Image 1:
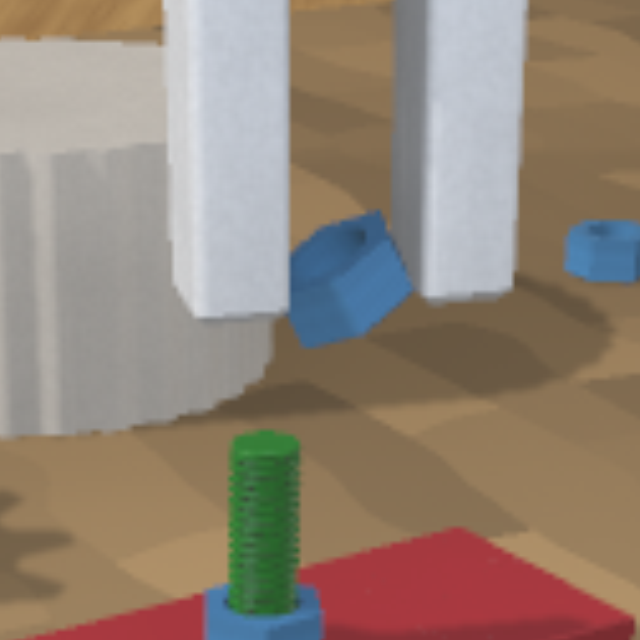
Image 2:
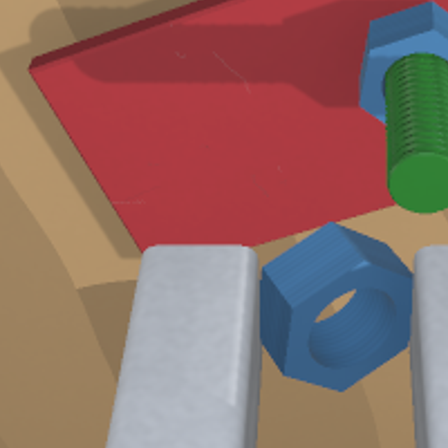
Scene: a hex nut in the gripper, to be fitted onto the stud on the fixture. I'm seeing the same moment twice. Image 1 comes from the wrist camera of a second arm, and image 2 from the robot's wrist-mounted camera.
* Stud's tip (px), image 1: (265, 442)
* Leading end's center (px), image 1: (355, 308)
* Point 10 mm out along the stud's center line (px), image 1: (267, 317)
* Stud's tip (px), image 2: (425, 184)
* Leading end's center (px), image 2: (319, 285)
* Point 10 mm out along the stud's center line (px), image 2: (429, 272)
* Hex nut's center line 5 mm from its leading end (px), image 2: (352, 327)
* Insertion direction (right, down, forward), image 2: [0.03, -0.59, 0.80]
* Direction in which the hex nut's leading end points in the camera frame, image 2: [-0.45, -0.51, 0.73]
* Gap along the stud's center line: 10 mm
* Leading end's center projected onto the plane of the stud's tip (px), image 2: (324, 200)
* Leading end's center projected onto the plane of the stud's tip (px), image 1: (351, 429)
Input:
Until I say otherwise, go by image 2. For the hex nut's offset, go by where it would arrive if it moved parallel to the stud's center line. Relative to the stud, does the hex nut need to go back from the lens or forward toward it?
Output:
Forward toward the lens, 2 mm.
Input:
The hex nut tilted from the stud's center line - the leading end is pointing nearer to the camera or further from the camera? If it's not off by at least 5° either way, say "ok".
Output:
ok
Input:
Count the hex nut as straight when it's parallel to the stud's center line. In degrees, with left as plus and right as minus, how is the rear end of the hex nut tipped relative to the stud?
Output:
-28°
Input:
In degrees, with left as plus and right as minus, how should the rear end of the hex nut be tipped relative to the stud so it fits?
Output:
+28°
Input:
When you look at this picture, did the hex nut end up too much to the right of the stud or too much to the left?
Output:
left
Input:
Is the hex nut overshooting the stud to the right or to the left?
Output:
left
